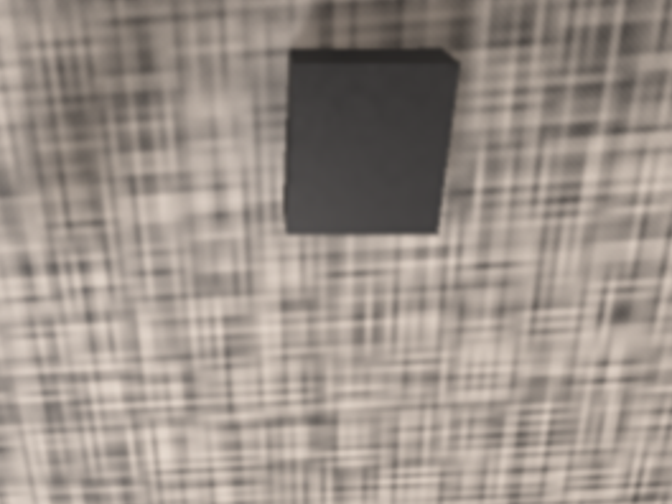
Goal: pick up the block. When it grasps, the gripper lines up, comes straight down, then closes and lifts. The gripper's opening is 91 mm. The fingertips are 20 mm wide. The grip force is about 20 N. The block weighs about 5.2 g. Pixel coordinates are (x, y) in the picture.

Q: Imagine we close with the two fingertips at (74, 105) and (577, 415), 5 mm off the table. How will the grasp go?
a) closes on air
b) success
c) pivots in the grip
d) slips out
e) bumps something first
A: d
